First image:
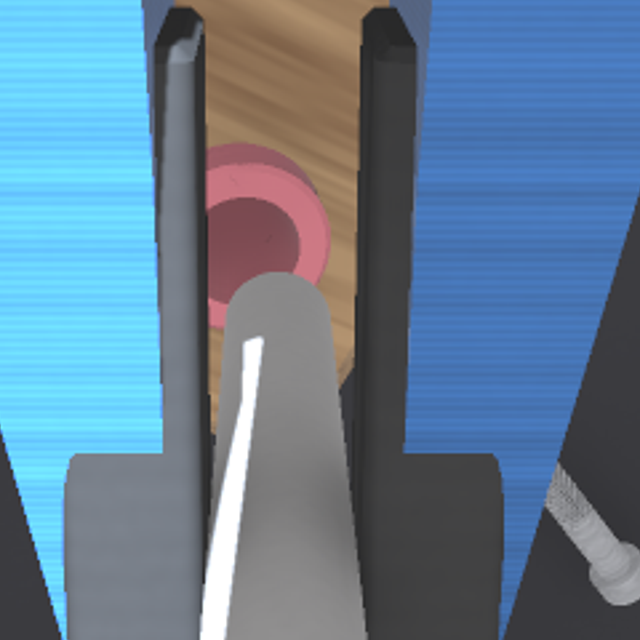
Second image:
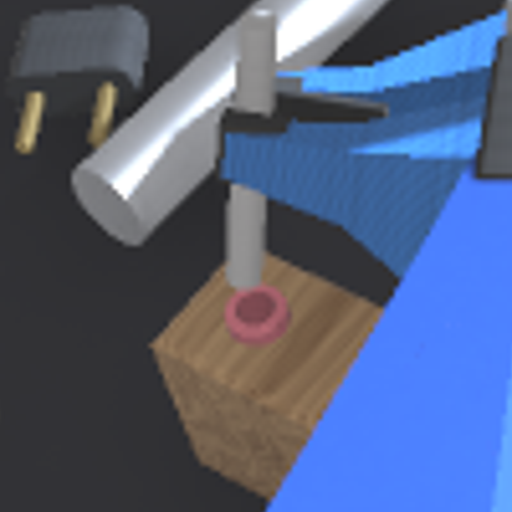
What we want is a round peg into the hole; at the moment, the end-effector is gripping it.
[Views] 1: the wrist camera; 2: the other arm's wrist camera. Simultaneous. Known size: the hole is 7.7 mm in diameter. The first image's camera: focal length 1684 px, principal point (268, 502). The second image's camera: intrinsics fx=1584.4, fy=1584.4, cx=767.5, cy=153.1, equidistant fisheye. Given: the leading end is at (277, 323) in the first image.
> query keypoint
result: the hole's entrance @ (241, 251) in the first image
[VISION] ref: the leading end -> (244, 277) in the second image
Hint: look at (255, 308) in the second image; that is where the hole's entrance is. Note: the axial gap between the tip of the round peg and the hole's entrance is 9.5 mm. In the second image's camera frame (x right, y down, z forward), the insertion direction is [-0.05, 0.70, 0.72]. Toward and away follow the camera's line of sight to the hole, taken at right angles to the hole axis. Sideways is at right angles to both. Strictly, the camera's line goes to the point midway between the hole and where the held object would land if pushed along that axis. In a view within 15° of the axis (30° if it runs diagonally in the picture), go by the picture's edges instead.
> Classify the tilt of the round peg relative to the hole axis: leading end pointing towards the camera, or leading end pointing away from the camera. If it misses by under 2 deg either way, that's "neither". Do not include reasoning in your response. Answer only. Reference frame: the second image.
towards

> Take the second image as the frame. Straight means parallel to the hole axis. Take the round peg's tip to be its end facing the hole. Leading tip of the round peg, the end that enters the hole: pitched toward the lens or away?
Toward the lens

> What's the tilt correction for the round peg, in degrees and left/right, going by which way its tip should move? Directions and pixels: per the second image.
15° right

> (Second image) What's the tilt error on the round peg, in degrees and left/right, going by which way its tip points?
15° left

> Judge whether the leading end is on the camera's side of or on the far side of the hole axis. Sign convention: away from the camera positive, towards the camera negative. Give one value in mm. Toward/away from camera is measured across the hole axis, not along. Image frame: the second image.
-0.6

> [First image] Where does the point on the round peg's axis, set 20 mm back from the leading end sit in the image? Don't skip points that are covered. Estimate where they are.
(280, 444)

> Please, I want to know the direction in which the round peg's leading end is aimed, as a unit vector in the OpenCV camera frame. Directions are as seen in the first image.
[0.00, -0.40, 0.92]

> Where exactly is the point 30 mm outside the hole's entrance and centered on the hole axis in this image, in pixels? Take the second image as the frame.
(221, 196)

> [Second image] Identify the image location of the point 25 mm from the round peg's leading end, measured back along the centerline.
(249, 165)

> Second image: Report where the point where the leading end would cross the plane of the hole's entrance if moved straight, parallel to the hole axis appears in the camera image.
(254, 311)

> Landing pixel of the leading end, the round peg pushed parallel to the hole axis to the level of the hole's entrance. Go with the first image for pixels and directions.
(251, 252)
